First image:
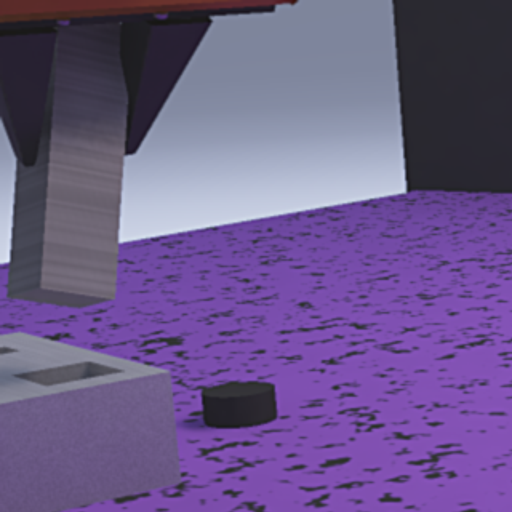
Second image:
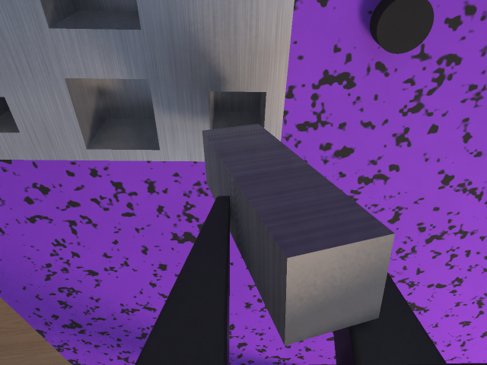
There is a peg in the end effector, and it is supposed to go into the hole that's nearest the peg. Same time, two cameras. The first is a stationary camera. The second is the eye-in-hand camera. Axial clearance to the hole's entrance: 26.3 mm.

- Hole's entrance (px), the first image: [68, 373]
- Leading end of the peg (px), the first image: [60, 298]
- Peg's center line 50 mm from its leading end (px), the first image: [70, 151]
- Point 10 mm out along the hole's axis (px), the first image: [65, 344]
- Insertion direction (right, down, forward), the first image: [0.06, 0.98, 0.21]
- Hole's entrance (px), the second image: [237, 118]
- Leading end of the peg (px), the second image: [232, 154]
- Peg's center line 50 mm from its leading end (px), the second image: [270, 204]
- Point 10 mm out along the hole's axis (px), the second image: [236, 127]
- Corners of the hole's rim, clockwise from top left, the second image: [208, 91], [266, 92], [263, 142], [210, 141]
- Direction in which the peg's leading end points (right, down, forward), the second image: [-0.29, -0.41, 0.86]
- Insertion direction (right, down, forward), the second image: [-0.01, -0.62, 0.79]
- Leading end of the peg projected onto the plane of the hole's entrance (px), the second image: [233, 126]
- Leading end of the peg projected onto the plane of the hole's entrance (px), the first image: [69, 376]
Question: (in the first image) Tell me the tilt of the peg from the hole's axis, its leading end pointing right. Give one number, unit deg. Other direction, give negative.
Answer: -10
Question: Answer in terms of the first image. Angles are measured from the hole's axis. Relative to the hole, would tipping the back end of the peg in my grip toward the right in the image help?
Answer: No
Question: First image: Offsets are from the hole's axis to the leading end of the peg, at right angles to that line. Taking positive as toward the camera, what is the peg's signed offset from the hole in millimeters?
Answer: +5.6 mm
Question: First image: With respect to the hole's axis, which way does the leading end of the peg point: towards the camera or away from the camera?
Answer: Towards
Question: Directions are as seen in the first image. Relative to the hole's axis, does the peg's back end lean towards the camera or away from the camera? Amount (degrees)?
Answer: Away, 18°
